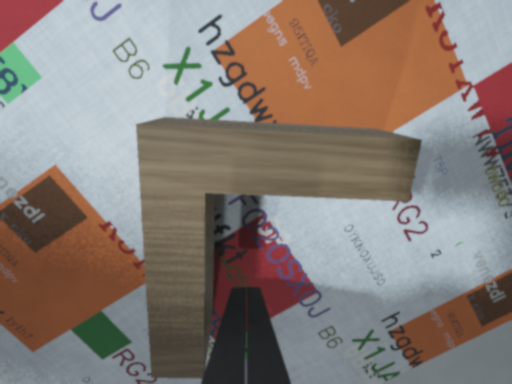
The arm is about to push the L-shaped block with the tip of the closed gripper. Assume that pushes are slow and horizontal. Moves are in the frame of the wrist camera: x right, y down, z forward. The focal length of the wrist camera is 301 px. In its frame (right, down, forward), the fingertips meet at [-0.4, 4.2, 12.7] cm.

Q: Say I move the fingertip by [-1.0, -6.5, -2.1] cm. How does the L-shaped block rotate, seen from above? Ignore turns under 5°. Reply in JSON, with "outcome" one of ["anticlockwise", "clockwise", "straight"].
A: {"outcome": "straight"}

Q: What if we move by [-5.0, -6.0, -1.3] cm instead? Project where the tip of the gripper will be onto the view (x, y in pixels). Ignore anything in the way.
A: [112, 144]

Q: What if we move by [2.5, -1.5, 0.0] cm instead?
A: [304, 255]
